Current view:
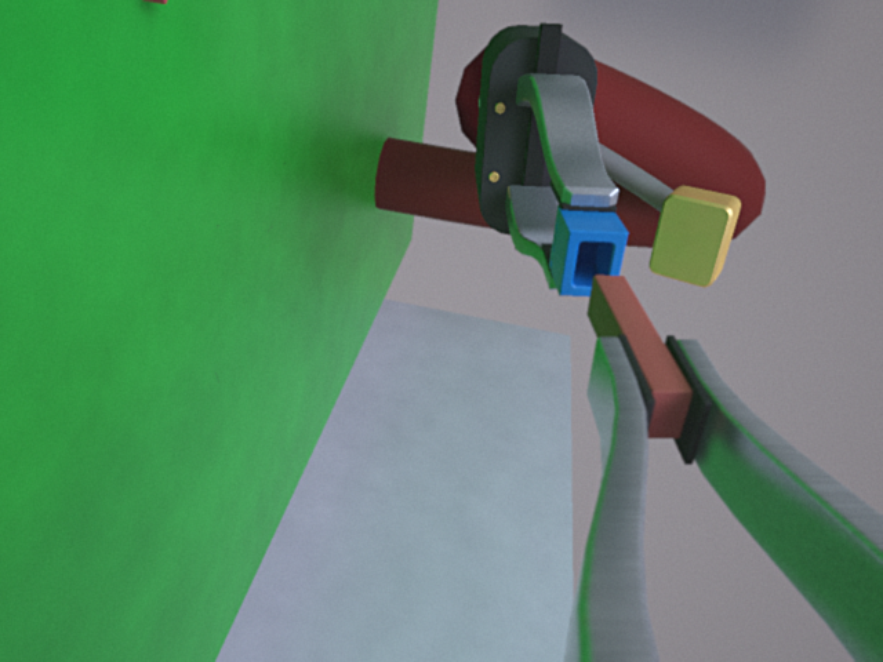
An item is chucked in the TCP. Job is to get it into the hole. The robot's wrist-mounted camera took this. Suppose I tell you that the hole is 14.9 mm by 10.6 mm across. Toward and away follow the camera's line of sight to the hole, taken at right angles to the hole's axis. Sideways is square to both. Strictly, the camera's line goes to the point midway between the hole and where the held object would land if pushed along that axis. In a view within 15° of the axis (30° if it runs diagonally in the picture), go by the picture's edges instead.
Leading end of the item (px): (605, 295)
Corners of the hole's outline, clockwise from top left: (579, 241), (614, 243), (605, 288), (572, 286)
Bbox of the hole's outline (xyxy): [572, 241, 614, 288]
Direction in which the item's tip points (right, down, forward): [-0.03, -0.54, 0.84]
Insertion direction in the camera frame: [0.00, -0.51, 0.86]
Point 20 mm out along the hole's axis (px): (607, 295)
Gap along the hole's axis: 12.6 mm
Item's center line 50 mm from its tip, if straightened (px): (654, 398)
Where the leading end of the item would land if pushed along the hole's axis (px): (596, 276)
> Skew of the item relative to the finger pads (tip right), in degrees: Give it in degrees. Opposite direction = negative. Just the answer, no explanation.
-2
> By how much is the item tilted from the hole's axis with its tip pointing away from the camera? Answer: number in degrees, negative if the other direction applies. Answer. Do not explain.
-3
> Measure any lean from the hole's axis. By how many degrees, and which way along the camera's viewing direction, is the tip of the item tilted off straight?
3° toward the camera
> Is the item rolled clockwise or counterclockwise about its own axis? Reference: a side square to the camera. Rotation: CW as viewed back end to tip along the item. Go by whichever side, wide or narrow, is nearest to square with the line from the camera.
Clockwise
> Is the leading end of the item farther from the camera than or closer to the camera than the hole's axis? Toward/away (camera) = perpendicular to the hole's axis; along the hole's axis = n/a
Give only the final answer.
Farther
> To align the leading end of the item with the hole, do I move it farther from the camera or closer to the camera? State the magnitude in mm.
Closer, 4.1 mm
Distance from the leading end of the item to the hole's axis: 4.1 mm
